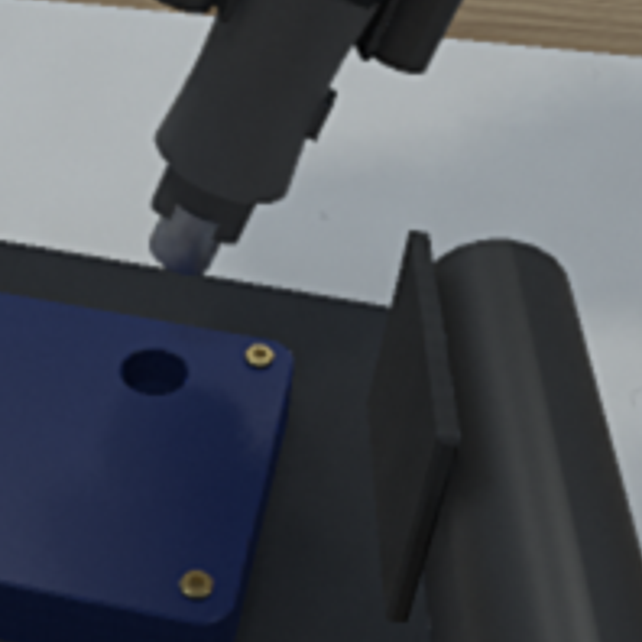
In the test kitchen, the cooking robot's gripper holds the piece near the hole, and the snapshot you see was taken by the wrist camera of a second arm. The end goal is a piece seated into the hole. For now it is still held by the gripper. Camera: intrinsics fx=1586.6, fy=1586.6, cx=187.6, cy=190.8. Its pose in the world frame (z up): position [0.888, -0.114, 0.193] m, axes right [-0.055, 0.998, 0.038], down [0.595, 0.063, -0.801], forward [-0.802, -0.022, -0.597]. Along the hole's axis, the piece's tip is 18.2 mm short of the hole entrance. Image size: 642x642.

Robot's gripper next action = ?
Swing the piece's top 19° left and 6° toward the camera, pivoting on its bottom. Shift the piece 3.0 mm left and 6.4 mm toward the camera. Then guide it straight in.

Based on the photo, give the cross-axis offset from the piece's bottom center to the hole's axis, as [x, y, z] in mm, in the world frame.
[6.5, -2.8, 0.0]

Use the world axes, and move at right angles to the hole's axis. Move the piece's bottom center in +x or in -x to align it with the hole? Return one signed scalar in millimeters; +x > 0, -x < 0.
6.5

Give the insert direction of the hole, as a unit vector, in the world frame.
[0.00, 0.00, -1.00]

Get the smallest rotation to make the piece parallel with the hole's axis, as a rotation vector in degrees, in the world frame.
[19, 7, 0]
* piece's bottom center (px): (178,255)
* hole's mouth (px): (154,370)
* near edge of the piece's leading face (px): (179,273)
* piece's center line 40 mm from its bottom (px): (280,34)
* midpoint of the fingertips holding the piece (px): (282,16)
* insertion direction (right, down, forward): [-0.04, 0.80, 0.60]
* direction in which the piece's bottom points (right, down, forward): [-0.36, 0.80, 0.47]
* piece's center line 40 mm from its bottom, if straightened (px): (188,31)
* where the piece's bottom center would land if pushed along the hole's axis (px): (174,344)
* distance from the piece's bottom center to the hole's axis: 7.1 mm
